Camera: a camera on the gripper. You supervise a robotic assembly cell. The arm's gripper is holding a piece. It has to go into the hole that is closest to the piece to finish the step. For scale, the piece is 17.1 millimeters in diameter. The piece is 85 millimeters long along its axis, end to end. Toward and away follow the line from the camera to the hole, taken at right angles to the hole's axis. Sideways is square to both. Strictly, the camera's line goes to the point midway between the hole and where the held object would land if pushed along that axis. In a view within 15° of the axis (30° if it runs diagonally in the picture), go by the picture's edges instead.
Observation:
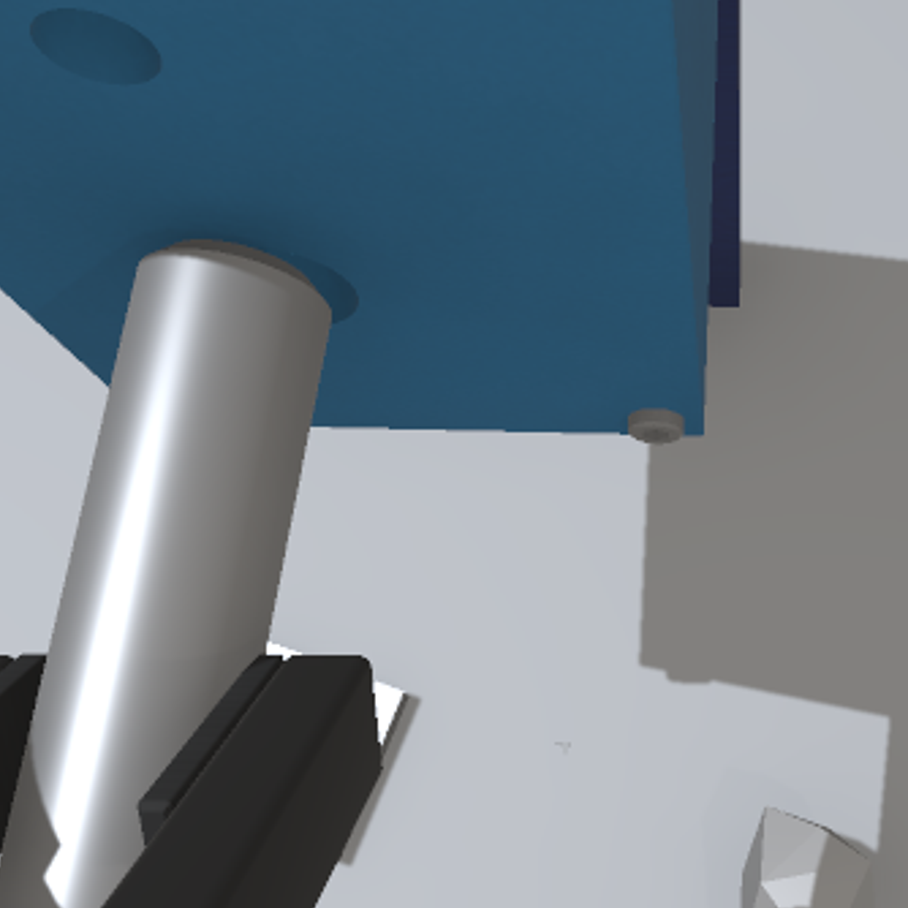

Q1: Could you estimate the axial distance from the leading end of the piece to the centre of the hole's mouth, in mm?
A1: 1.9
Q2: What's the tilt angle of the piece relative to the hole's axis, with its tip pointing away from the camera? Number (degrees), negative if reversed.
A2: -2
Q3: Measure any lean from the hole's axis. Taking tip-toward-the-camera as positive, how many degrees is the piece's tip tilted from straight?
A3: 2 degrees
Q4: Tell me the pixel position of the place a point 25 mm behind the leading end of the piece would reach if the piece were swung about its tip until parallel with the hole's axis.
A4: [209, 532]
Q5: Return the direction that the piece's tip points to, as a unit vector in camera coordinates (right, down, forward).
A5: [0.11, -0.97, 0.23]
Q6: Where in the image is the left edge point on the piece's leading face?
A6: [166, 255]
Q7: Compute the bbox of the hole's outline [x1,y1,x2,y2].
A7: [171, 244, 358, 327]
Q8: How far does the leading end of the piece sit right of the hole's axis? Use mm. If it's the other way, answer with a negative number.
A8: -2.4
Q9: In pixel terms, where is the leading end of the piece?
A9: [241, 275]
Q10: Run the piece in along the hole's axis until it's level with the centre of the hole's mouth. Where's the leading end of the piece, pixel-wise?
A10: [243, 256]
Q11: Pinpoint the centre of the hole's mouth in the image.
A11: [266, 288]
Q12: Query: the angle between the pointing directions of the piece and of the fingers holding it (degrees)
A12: 55
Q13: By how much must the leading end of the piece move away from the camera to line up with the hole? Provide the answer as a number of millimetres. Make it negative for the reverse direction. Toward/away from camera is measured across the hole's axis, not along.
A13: 6.0
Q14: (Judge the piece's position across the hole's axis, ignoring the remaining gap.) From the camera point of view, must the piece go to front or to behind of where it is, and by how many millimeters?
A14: To behind, 6.0 mm
